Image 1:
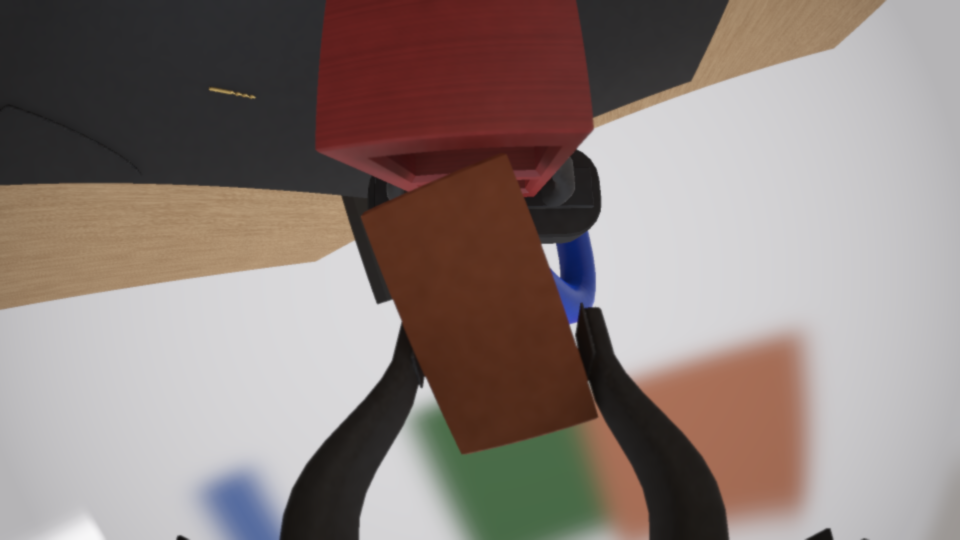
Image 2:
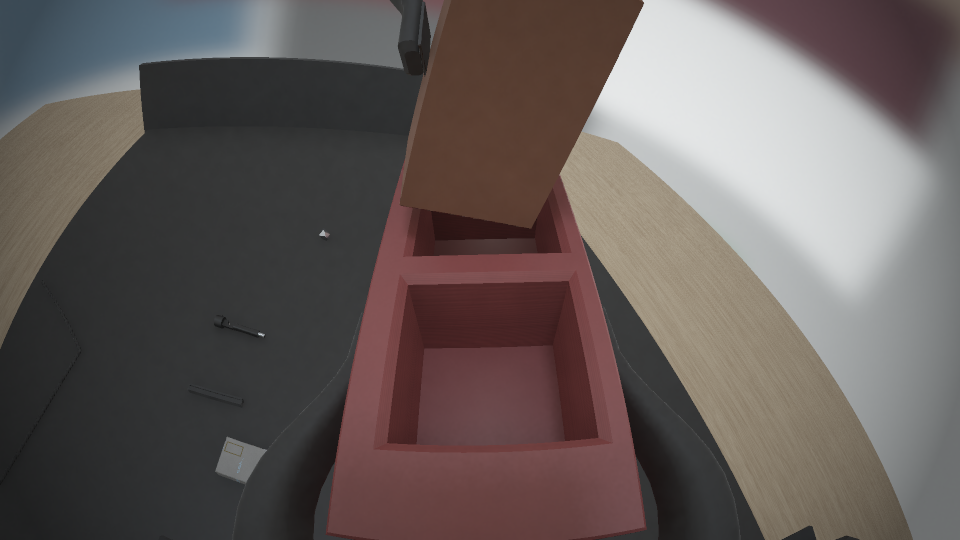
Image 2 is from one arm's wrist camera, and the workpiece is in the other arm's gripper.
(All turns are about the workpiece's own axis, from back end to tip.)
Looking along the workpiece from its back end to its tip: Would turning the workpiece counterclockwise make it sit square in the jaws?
no
